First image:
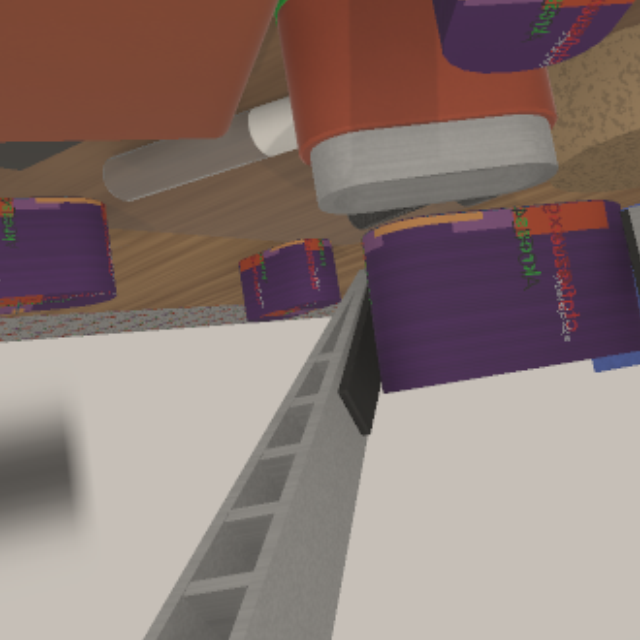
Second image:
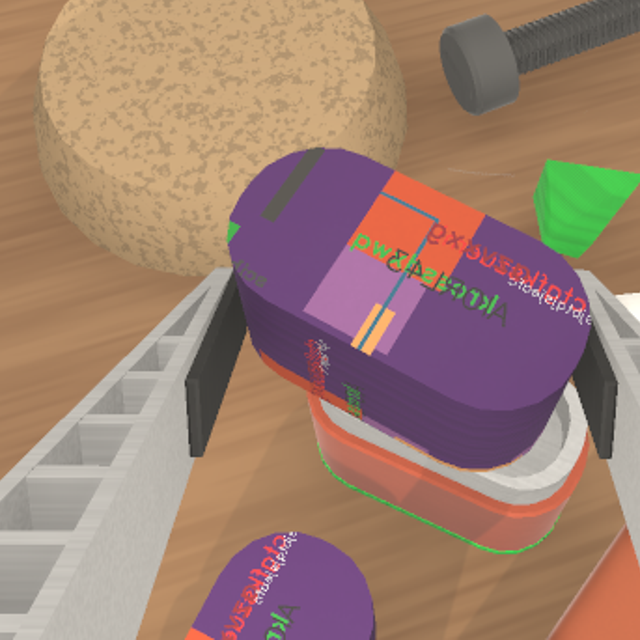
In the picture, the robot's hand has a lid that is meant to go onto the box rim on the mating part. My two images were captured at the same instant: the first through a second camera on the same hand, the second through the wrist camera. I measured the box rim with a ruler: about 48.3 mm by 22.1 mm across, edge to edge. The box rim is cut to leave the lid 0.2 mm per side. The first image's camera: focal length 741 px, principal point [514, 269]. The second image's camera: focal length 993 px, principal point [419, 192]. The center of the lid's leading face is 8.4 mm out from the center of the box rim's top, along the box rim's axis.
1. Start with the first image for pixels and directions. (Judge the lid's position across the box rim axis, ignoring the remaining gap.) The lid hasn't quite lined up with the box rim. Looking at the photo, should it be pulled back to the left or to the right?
It should be pulled back to the left.
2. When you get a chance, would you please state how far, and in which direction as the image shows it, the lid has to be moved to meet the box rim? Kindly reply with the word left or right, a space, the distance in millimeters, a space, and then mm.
left 9.0 mm
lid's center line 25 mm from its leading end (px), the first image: [514, 346]
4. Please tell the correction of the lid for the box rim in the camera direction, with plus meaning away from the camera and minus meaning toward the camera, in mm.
-2.1 mm
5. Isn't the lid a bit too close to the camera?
No
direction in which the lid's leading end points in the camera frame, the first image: [-0.16, -0.98, 0.13]
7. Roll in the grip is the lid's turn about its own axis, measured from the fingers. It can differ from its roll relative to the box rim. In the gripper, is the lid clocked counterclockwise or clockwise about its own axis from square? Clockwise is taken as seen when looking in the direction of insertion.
clockwise
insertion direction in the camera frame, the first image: [-0.20, -0.97, 0.13]
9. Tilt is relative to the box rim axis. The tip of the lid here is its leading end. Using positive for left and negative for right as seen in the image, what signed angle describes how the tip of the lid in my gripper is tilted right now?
-2°
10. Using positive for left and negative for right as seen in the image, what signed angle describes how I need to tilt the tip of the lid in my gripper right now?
2°
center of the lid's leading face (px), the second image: [399, 350]
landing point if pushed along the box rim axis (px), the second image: [399, 368]
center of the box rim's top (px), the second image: [448, 390]
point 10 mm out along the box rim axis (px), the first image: [451, 237]
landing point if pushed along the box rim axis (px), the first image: [486, 183]
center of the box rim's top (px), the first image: [441, 189]
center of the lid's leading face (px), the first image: [494, 223]
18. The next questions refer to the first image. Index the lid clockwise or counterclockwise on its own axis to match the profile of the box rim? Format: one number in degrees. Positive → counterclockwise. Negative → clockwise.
+4
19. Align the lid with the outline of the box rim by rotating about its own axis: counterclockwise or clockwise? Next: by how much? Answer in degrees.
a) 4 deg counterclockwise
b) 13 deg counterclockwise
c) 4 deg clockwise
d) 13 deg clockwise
a
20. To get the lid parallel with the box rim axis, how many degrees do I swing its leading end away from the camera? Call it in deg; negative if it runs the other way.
0
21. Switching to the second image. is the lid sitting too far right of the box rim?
no
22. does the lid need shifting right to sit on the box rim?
yes
